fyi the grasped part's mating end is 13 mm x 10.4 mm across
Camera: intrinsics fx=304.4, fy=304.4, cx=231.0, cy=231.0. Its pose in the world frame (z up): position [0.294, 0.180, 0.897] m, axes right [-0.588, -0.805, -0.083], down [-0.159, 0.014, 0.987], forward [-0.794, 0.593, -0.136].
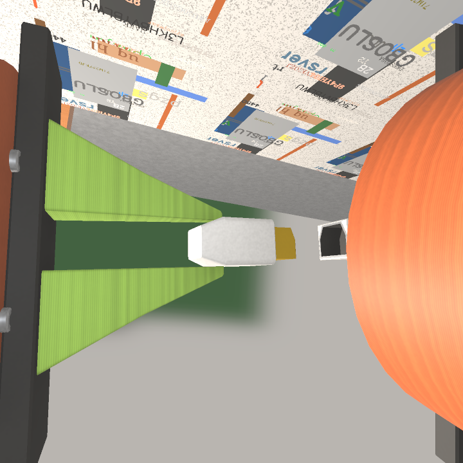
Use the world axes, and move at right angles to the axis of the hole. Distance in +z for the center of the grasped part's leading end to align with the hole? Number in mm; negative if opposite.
-1.6

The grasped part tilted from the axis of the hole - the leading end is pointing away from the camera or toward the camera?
away

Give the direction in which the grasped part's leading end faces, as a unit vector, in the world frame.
[-0.87, -0.47, -0.10]

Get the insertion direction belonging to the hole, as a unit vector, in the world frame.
[-0.85, -0.52, -0.11]

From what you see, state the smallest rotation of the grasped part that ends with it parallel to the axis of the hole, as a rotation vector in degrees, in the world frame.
[0, 0, 3]
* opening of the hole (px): [332, 240]
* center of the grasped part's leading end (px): [284, 244]
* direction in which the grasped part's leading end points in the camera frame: [0.90, 0.03, 0.43]
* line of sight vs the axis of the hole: 49°
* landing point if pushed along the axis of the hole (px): [331, 244]
